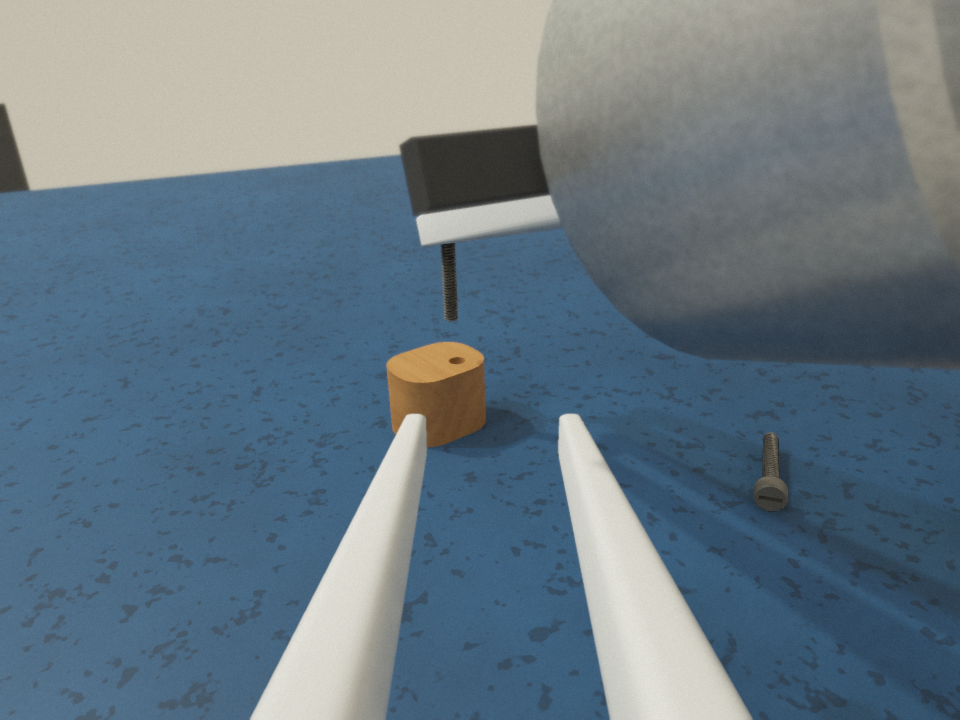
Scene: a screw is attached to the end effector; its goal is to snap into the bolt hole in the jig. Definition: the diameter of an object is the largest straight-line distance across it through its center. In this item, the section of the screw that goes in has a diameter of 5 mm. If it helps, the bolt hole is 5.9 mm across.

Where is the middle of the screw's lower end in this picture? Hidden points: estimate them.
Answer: (451, 318)
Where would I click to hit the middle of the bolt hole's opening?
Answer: (457, 360)
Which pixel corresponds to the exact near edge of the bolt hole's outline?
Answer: (457, 364)
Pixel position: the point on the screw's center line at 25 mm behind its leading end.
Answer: (448, 248)
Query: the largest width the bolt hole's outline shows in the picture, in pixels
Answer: 17 px
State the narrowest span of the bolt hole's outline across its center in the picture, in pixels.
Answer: 7 px
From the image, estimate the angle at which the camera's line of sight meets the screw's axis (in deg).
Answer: 68°
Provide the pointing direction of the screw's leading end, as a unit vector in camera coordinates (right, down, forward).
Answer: [0.02, 0.91, 0.42]
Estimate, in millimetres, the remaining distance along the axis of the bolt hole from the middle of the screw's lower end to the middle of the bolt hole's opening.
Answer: 15.1 mm
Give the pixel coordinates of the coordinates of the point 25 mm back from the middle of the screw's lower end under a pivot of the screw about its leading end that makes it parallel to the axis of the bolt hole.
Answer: (448, 248)
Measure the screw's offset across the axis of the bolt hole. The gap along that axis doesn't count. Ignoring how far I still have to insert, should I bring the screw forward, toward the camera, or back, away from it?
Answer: I should bring it forward.
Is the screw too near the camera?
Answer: No
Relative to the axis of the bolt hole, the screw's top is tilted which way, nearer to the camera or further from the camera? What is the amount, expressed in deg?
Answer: 0°
